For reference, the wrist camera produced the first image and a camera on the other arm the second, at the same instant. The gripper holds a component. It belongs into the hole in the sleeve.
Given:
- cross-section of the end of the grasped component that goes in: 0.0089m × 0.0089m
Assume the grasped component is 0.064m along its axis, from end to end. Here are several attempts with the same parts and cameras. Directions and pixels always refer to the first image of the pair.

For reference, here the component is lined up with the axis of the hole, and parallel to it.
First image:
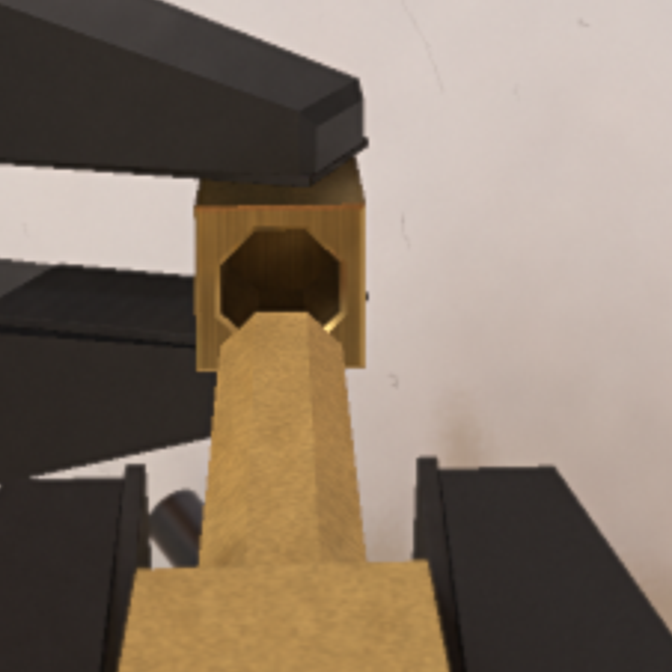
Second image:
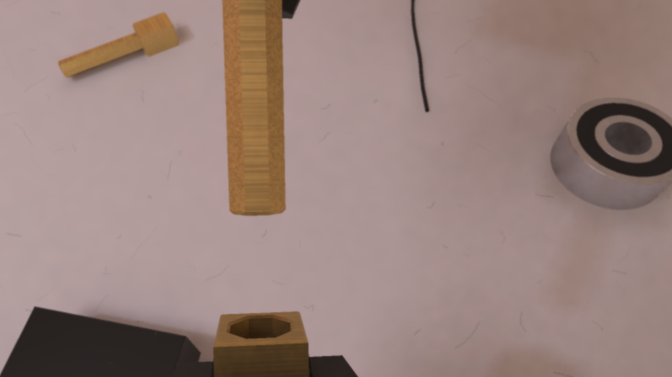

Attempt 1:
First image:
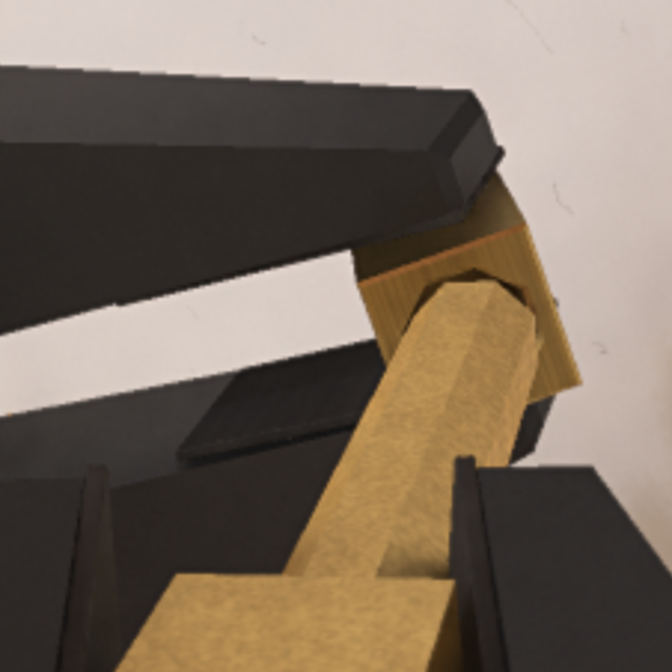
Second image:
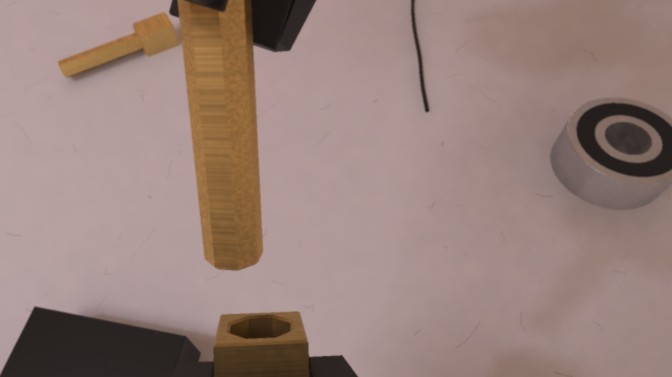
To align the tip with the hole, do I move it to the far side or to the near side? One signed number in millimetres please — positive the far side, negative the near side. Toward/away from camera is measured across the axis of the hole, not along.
4
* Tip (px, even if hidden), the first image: [477, 336]
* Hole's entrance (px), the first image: [471, 335]

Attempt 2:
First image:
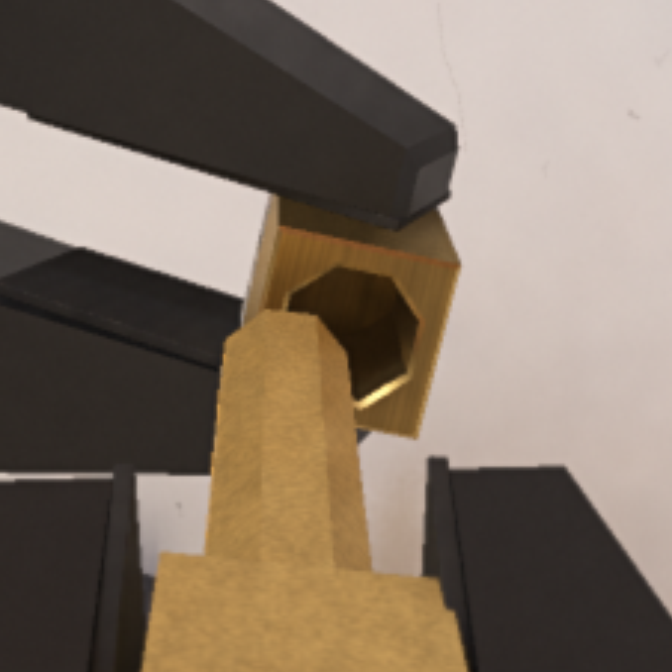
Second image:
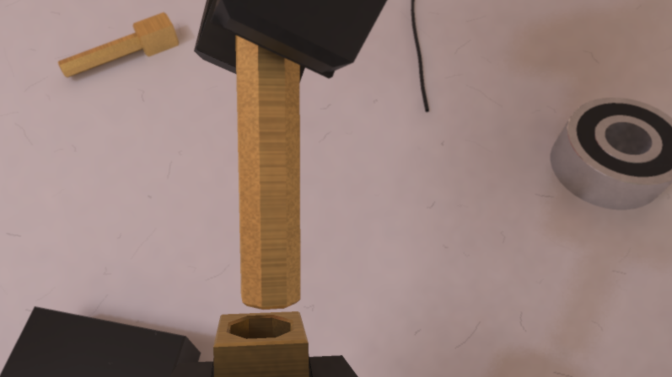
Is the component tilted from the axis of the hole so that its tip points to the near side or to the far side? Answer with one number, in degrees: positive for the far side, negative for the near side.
-1
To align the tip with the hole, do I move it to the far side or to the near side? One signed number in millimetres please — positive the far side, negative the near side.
0
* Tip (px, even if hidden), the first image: [283, 367]
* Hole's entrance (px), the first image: [349, 335]
